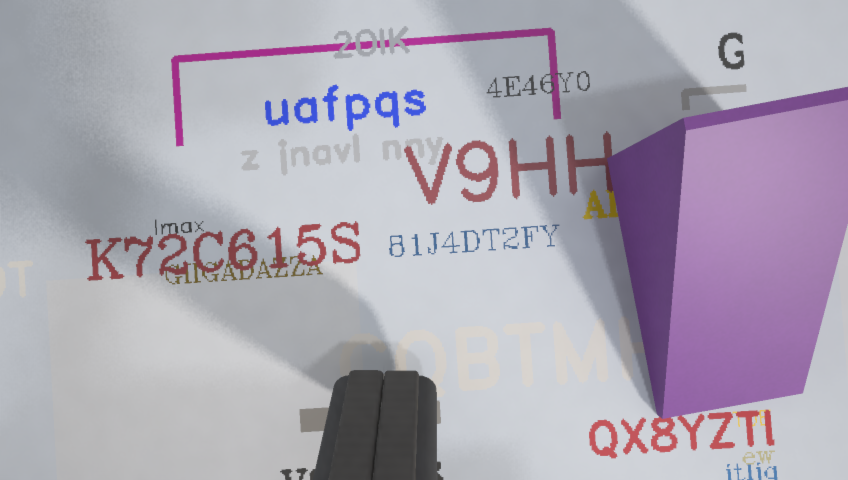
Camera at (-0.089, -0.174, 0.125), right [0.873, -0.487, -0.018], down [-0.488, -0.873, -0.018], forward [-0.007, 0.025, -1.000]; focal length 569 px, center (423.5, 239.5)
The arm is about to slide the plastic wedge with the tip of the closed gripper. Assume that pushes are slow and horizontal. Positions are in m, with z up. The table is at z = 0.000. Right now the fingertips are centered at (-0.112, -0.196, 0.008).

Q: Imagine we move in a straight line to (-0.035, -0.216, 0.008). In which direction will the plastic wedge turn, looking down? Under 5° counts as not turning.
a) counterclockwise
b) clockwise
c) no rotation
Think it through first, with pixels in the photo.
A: The push goes from (385, 399) to (769, 300).
In the photo, it goes mostly right.
The center of mass is at (723, 235). Projected to the push's height, it's at (711, 235).
The push's line passes below the center of mass.
Pushing right, below the center of mass, turns it counterclockwise.
Answer: a
